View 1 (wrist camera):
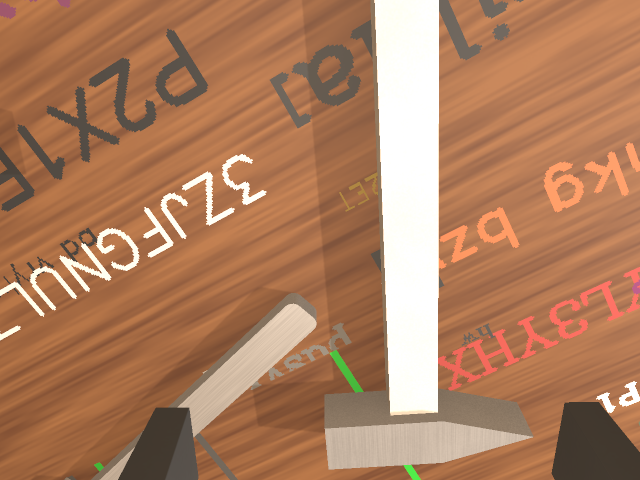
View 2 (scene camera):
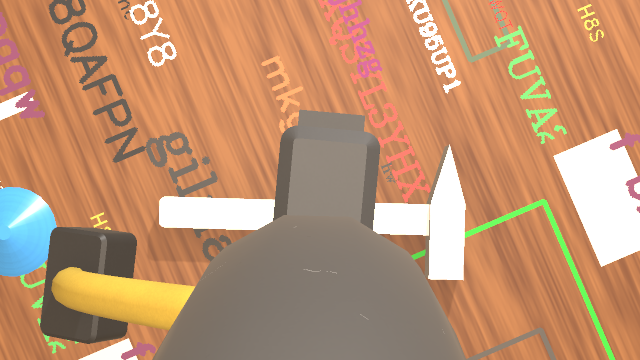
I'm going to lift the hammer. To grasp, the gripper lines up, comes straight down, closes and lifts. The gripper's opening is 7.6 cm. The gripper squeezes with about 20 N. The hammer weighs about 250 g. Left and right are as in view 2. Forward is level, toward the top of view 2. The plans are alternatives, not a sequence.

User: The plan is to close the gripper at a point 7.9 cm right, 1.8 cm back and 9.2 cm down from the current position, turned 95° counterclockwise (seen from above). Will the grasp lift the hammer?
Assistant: Yes

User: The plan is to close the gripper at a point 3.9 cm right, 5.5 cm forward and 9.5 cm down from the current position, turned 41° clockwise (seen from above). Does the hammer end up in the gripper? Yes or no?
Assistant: No

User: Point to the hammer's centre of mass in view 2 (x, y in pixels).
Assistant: (427, 223)

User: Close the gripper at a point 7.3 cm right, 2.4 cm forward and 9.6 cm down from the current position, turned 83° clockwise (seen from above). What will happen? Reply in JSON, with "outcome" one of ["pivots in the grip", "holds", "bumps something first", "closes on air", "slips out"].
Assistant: {"outcome": "bumps something first"}

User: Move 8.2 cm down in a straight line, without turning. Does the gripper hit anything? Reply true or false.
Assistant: false

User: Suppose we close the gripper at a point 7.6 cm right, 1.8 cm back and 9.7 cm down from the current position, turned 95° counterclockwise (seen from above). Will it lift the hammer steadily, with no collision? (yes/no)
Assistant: no

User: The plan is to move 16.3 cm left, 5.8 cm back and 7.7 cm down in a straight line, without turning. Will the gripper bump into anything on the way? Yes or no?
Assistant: No

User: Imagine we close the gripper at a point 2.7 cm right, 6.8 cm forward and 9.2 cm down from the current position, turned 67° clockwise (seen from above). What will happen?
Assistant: The fingers miss it, and close on air.

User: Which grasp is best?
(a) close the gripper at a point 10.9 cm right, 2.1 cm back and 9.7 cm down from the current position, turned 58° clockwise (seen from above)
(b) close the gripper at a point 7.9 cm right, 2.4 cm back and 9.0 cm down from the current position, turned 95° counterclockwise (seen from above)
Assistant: (b)
